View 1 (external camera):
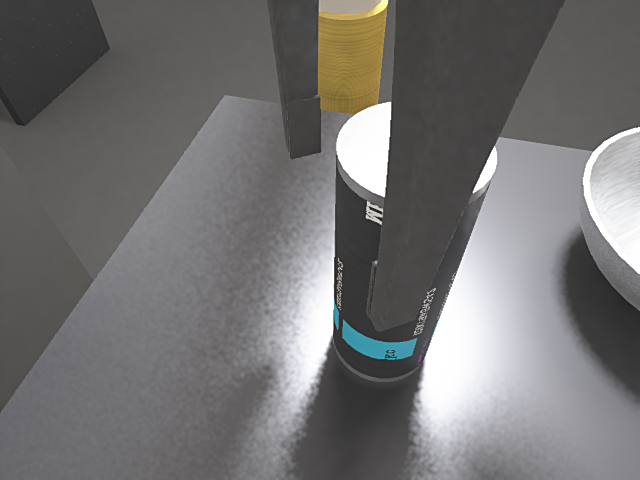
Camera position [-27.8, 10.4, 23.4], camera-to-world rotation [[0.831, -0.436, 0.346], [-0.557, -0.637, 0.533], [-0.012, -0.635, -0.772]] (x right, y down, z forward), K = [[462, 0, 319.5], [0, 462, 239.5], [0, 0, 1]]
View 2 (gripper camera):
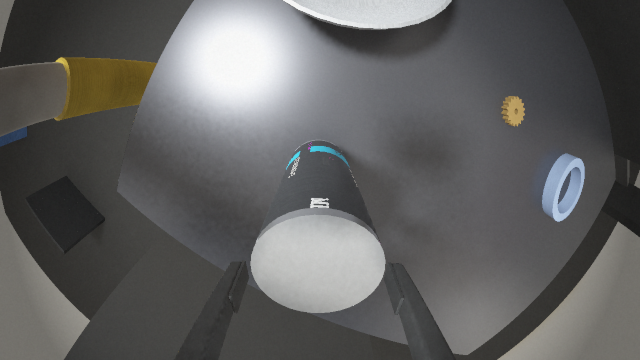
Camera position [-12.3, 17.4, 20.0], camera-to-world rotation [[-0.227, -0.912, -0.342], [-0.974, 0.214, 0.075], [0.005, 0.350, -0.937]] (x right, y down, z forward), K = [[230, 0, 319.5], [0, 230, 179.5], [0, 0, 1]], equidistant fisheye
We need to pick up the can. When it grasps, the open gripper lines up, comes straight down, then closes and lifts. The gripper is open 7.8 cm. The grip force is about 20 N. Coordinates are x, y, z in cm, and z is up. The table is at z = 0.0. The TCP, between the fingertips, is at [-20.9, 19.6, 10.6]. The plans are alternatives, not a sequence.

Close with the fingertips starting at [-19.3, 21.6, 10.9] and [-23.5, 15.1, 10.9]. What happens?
A finger hits the can on the way in.

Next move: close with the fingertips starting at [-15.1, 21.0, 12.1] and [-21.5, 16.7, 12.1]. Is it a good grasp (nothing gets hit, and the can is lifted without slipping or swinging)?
Yes

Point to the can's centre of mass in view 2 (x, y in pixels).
[318, 199]

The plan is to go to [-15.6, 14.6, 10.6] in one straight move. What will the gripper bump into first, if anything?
The can

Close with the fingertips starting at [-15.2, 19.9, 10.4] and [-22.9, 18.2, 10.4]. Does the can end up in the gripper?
Yes.

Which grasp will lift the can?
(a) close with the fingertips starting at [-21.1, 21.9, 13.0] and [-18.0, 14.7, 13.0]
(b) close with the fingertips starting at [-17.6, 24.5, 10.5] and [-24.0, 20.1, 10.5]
(a)

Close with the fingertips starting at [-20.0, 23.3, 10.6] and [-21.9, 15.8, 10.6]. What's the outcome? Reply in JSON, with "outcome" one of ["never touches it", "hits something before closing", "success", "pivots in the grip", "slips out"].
{"outcome": "slips out"}

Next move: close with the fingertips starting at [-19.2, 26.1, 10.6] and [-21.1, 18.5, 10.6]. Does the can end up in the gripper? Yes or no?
No

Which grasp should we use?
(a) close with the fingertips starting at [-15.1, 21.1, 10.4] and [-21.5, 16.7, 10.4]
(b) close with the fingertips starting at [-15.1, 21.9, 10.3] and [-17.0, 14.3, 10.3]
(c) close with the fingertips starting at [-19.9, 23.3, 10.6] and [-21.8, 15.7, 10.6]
(a)

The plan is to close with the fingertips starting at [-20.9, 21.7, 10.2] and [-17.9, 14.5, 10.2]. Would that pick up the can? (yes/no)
yes
